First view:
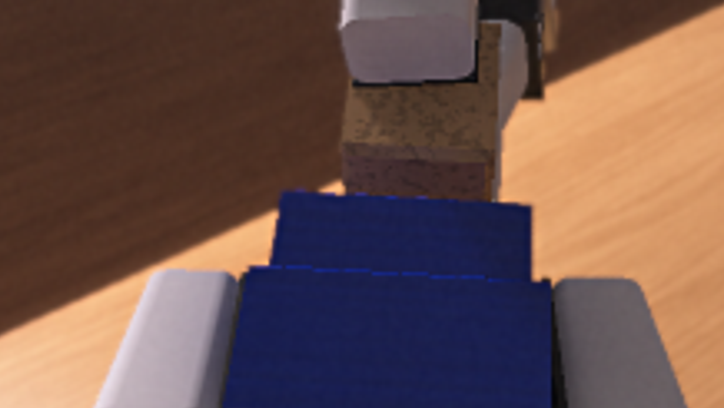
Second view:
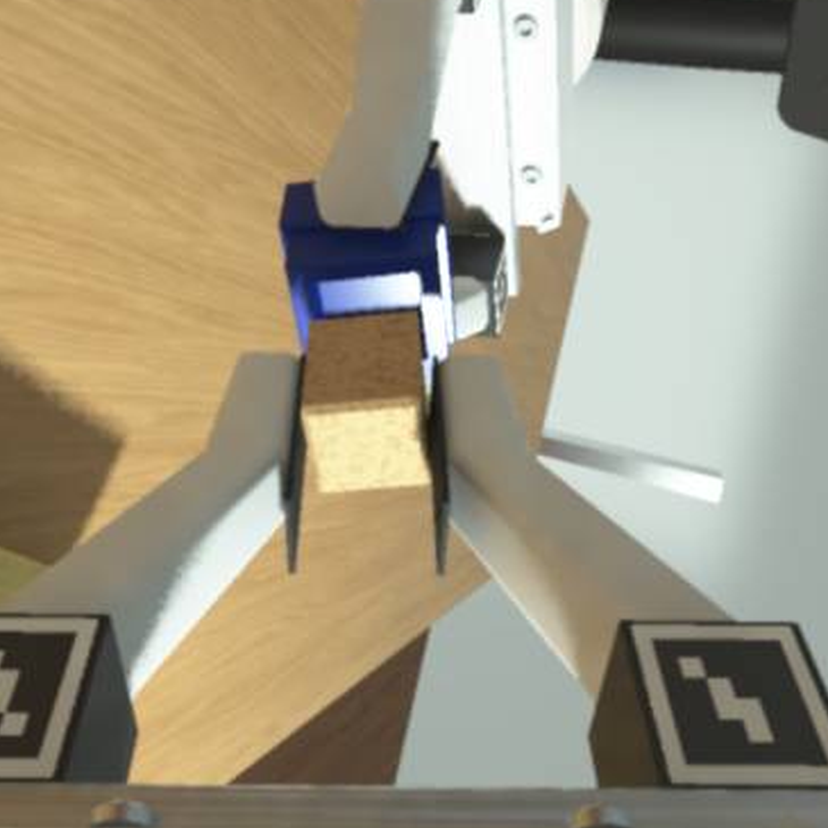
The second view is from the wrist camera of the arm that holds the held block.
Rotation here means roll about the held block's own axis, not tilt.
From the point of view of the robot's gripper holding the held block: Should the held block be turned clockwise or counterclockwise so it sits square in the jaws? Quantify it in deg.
Clockwise, 8°
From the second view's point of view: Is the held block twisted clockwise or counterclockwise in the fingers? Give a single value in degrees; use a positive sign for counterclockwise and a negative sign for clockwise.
8
